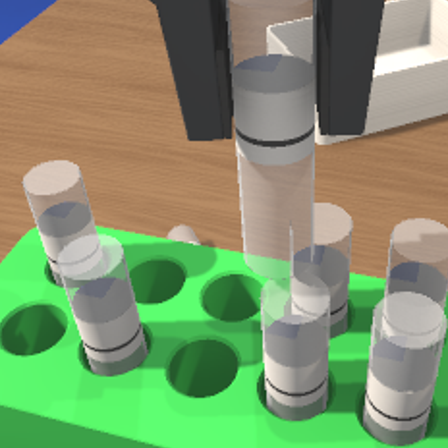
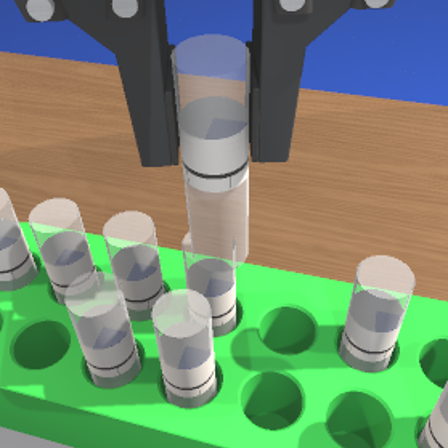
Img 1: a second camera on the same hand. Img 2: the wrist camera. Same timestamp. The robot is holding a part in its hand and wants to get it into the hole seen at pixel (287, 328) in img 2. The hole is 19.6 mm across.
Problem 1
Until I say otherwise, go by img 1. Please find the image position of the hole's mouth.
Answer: x=203, y=365
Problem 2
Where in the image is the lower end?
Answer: x=278, y=257
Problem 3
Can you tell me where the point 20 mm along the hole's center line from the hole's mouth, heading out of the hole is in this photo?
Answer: x=195, y=318
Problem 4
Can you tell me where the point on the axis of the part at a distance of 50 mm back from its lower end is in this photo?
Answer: x=273, y=68
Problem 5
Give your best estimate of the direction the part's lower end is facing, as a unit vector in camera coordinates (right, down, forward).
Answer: [0.02, 0.80, 0.61]
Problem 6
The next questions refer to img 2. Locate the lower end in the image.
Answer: x=220, y=252
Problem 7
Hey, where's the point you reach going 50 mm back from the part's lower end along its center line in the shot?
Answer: x=213, y=113
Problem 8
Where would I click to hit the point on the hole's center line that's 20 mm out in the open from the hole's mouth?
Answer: x=290, y=292
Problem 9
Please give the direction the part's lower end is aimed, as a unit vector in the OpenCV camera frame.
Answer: [0.04, 0.69, 0.72]
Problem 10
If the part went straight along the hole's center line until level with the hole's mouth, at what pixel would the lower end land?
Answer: x=223, y=331
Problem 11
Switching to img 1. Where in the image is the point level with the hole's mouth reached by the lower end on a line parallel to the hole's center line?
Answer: x=282, y=361
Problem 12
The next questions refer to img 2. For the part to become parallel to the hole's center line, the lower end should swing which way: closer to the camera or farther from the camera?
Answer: closer
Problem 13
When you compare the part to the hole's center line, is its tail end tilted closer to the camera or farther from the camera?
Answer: closer
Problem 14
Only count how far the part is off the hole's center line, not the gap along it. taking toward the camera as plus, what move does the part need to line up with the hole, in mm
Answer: -2.4 mm
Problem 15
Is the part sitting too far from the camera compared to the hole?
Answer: No
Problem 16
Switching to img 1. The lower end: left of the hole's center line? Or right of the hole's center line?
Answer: right
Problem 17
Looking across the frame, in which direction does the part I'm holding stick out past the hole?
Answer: To the right.
